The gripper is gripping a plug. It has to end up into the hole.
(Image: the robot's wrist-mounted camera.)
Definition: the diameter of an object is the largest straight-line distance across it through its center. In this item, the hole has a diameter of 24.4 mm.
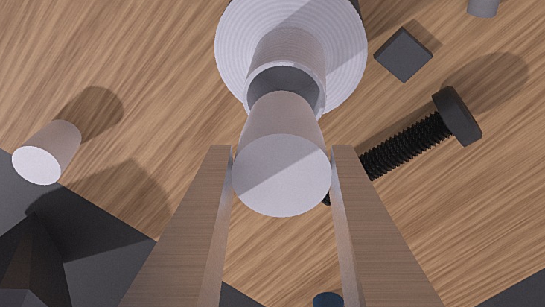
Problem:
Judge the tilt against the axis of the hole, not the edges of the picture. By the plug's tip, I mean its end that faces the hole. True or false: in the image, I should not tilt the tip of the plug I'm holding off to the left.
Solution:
True
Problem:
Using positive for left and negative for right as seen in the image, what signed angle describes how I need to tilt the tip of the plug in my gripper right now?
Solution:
-4°
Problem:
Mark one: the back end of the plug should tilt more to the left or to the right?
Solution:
left
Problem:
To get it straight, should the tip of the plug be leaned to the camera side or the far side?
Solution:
Lean it 4° to the camera side.
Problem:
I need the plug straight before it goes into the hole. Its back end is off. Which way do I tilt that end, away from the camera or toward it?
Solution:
Away from the camera.
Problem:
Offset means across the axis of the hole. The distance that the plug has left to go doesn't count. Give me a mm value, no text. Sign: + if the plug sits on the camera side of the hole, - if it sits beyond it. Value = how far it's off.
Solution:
-1
